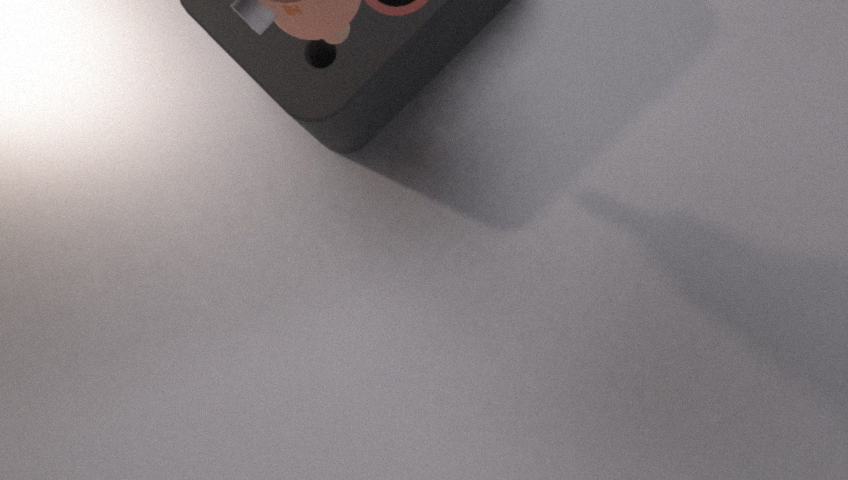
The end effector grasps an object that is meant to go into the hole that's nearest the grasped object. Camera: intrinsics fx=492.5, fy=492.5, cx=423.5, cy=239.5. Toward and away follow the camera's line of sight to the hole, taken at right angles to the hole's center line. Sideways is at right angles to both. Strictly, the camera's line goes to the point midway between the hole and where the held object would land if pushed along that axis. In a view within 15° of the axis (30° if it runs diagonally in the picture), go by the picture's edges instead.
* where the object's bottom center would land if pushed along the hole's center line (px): (345, 49)
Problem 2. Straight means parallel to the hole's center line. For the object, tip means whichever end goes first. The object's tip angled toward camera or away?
away
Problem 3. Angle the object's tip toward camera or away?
toward
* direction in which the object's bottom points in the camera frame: [0.06, 0.00, 1.00]
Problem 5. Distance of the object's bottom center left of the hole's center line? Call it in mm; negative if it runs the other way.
-4.7
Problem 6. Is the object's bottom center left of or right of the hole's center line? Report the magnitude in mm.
right, 4.7 mm
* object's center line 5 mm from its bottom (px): (328, 17)
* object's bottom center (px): (335, 29)
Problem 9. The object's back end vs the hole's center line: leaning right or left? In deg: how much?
left, 1 deg
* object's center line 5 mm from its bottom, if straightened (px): (328, 16)
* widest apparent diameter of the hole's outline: 31 px
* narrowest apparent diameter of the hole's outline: 30 px
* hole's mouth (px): (321, 52)
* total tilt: 2 deg
